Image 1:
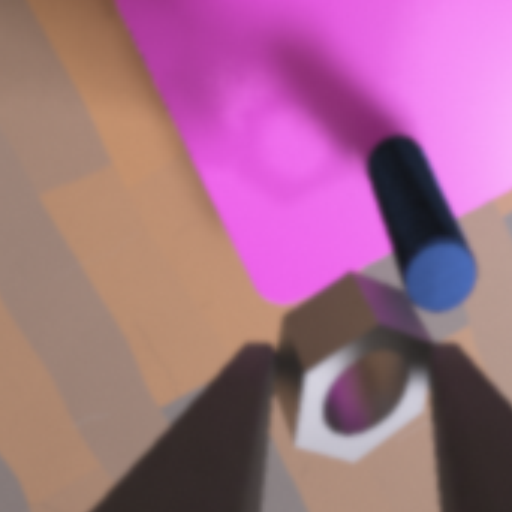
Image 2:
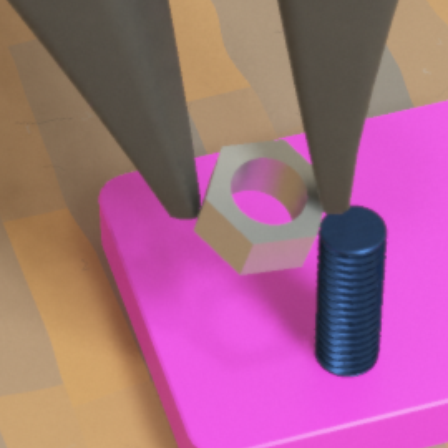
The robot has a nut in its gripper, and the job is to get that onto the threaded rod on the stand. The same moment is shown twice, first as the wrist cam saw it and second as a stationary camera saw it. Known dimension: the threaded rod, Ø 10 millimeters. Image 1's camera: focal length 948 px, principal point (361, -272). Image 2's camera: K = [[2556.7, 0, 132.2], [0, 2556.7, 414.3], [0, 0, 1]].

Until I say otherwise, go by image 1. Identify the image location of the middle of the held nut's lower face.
(338, 334)

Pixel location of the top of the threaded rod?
(441, 277)

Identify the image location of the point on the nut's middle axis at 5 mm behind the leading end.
(354, 368)

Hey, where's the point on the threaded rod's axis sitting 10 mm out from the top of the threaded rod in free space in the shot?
(463, 333)

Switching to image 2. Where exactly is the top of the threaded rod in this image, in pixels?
(353, 227)

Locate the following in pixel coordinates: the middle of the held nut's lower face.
(254, 223)

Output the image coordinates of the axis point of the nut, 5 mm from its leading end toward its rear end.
(263, 204)

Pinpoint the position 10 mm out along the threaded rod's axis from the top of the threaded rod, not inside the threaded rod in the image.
(355, 178)

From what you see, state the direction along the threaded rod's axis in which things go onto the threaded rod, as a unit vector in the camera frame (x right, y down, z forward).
[0.03, 0.63, 0.78]

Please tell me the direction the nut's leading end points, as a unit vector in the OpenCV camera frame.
[-0.19, 0.46, 0.87]

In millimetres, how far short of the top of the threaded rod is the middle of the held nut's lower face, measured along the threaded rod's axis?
3.1 mm

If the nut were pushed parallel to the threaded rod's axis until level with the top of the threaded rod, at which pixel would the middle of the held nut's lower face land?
(254, 238)

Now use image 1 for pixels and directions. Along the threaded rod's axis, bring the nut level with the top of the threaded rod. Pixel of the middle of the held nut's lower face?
(334, 316)

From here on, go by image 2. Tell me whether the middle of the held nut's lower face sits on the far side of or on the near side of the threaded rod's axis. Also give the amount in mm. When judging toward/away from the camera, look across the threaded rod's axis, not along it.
near side, 2.5 mm

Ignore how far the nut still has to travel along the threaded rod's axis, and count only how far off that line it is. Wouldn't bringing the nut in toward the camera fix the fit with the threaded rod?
No

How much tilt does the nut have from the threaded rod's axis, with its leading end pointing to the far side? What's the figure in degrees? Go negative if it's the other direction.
+10

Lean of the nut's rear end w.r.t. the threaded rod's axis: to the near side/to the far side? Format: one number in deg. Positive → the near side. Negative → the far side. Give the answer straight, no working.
+10

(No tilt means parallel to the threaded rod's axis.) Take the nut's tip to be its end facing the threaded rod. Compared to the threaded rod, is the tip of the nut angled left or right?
Left.

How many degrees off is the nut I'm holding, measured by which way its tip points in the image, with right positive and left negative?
-13°

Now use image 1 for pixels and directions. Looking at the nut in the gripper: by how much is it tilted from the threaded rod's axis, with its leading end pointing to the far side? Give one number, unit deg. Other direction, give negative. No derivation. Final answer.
-13
